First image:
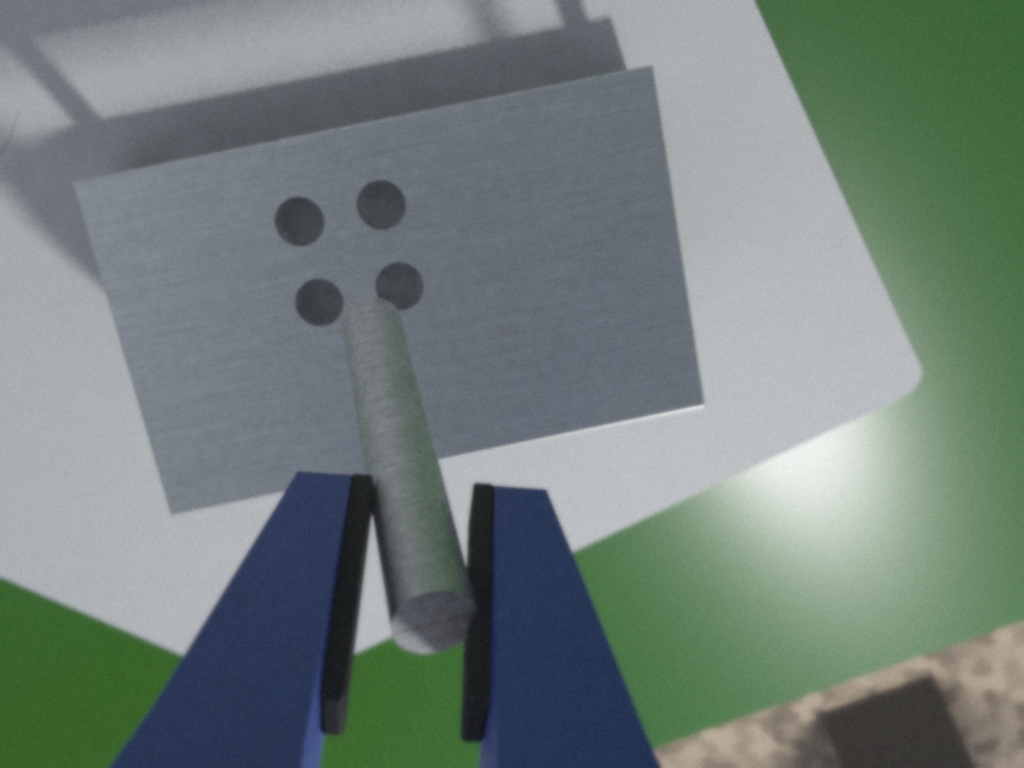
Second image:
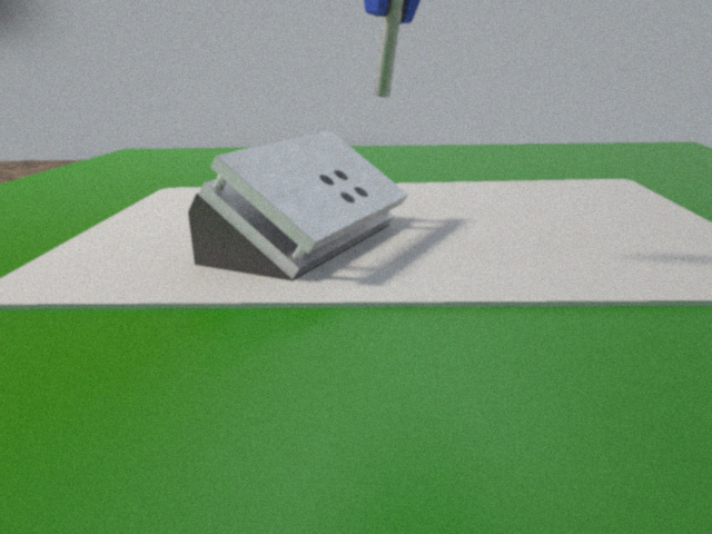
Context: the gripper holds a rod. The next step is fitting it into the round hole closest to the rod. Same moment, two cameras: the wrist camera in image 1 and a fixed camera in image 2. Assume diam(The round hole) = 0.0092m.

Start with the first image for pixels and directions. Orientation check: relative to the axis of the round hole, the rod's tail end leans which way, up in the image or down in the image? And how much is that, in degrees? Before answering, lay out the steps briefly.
Leading end at (371, 323)
50 mm back along its center line: (428, 591)
If it were straight, that would be at (326, 422)
The difference has a component of 186.3 px down in the image
At about 10.5 px/mm, that's 186.3 / 10.5 = 17.7 mm
Its tail end leans asin(17.7 / 50) = 21° that way, so its leading end points up in the image
So: Down, 21°
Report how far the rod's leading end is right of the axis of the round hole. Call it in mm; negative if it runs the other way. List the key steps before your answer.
Leading end at (371, 323), round hole at (399, 286)
Gap along the axis ≈ 56.3 mm
Pushed straight in, it lands at (394, 273)
Its miss has a component of 4.3 px left
Scale that way ≈ 5.28 px/mm
Offset = 4.3 / 5.28 = 0.8 mm
So: -0.8
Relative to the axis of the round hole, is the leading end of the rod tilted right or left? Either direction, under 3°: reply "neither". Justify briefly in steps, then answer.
Leading end at (371, 323)
50 mm back along its center line: (428, 591)
If it were straight, that would be at (326, 422)
The difference has a component of 92.6 px right
At about 11.18 px/mm, that's 92.6 / 11.18 = 8.3 mm
Its tail end leans asin(8.3 / 50) = 10° that way, so its leading end points left
So: Left
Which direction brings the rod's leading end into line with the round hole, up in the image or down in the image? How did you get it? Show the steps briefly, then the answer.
Leading end at (371, 323), round hole at (399, 286)
Gap along the axis ≈ 56.3 mm
Pushed straight in, it lands at (394, 273)
Its miss has a component of 13.0 px up in the image
Scale that way ≈ 5.25 px/mm
Offset = 13.0 / 5.25 = 2.5 mm
So: Down
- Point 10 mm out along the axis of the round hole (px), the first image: (396, 293)
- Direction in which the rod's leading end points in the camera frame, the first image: [-0.22, -0.55, 0.80]
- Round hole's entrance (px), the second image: (326, 179)
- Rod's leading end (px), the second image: (381, 95)
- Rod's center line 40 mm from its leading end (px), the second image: (393, 9)
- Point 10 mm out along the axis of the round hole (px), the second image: (335, 165)
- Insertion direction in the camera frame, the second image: [-0.48, 0.70, 0.53]
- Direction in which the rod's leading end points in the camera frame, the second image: [-0.11, 0.86, 0.49]
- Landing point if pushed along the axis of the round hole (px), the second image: (330, 182)
